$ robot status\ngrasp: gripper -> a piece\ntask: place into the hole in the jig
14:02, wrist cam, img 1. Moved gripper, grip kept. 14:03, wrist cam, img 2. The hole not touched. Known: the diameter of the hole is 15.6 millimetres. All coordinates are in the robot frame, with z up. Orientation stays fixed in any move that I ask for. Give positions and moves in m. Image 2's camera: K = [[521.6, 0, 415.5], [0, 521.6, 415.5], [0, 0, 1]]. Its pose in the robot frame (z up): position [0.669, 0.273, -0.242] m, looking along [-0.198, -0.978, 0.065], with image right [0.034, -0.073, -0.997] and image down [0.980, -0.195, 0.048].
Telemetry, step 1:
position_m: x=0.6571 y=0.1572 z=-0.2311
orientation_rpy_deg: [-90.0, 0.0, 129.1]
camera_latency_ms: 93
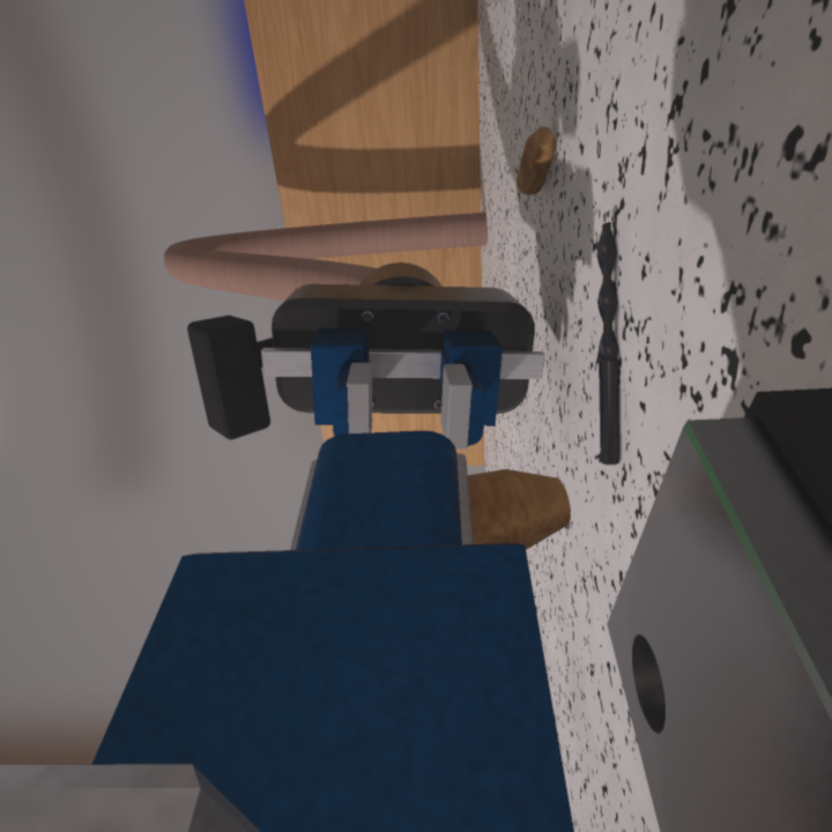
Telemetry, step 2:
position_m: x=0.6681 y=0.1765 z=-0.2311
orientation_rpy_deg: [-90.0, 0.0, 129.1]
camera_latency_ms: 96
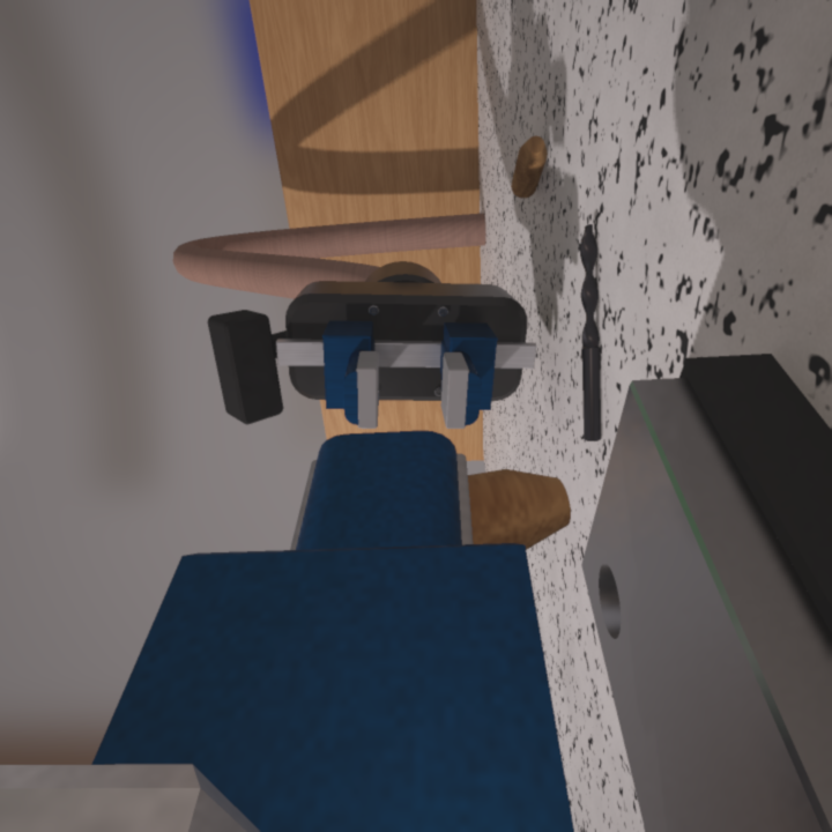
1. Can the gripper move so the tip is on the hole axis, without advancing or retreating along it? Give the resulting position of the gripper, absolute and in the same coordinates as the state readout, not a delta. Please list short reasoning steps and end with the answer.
Now at x=0.6681 y=0.1765 z=-0.2311
Move by x=0.0208 y=-0.0226 z=0.0000
x: 0.6681 + 0.0208 = 0.6889
y: 0.1765 - 0.0226 = 0.1539
z: -0.2311 + 0.0000 = -0.2311
Answer: x=0.6889 y=0.1539 z=-0.2311
